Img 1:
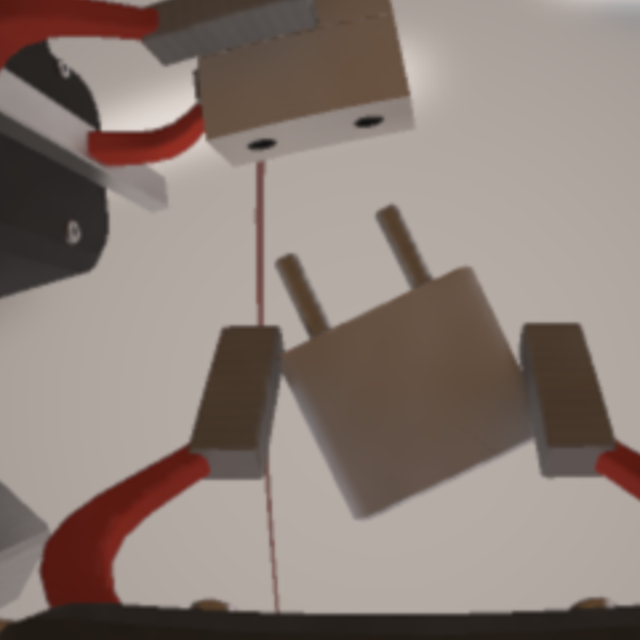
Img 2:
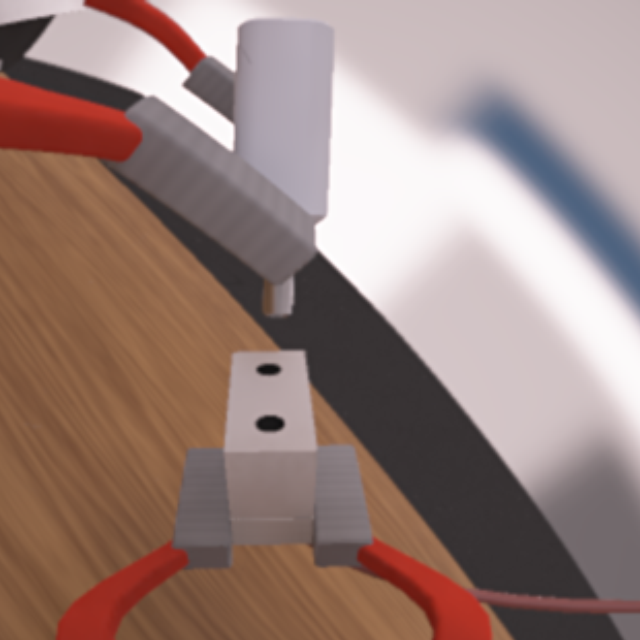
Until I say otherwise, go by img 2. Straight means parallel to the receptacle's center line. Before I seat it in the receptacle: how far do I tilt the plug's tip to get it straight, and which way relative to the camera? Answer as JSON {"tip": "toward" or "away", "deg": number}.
{"tip": "away", "deg": 16.0}
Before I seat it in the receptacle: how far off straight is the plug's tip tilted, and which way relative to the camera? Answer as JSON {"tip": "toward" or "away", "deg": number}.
{"tip": "toward", "deg": 16.0}
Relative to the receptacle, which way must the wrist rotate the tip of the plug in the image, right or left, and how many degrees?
Right, 3.1 degrees
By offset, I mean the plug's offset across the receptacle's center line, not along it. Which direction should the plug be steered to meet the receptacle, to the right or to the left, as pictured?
It should be steered to the left.
